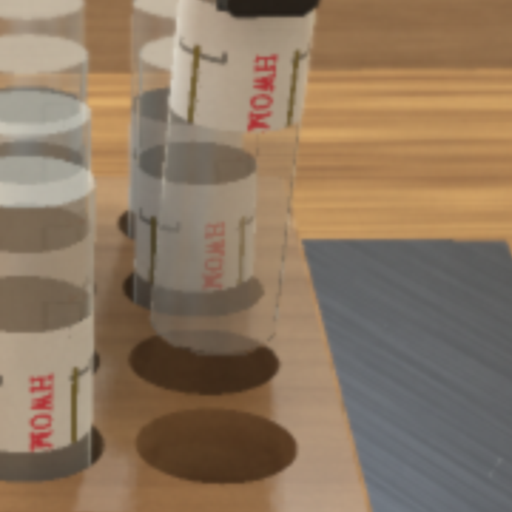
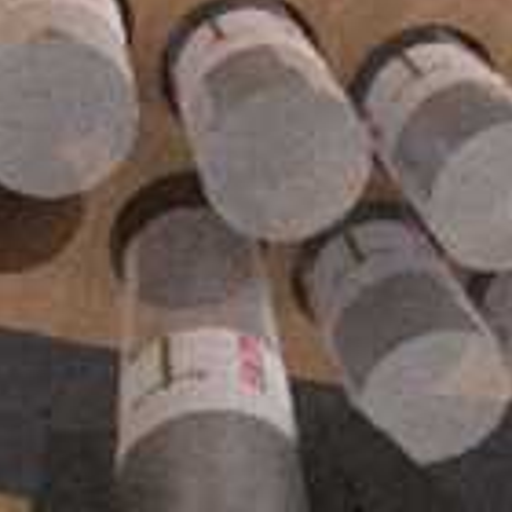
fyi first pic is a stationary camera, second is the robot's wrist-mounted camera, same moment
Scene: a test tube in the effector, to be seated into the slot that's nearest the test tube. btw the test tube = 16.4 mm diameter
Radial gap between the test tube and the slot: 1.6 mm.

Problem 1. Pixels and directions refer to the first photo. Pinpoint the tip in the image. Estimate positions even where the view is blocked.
(212, 329)
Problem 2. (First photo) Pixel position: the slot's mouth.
(203, 361)
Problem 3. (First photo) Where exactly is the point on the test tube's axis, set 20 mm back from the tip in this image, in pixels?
(227, 189)
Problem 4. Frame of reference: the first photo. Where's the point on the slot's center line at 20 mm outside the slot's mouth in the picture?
(209, 219)
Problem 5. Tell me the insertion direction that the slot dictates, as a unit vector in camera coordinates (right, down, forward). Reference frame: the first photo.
[0.01, 0.91, 0.41]
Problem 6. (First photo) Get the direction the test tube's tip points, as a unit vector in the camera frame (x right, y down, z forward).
[-0.04, 0.89, 0.45]
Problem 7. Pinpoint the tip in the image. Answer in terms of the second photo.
(193, 264)
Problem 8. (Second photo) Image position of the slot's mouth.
(189, 242)
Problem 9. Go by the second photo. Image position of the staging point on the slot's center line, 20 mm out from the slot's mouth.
(206, 310)
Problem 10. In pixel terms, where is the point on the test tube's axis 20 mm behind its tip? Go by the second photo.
(199, 343)
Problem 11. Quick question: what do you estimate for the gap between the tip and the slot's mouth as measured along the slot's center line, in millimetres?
4.5
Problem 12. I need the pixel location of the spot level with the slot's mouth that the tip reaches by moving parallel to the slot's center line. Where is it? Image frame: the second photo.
(189, 249)
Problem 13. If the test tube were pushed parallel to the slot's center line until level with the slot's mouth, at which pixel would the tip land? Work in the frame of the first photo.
(211, 360)
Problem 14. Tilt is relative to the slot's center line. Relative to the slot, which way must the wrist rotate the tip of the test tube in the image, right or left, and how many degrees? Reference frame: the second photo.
Left, 4 degrees
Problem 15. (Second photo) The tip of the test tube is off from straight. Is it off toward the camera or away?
toward
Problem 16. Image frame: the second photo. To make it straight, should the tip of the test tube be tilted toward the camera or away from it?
The tip should be tilted 2° away from the camera.
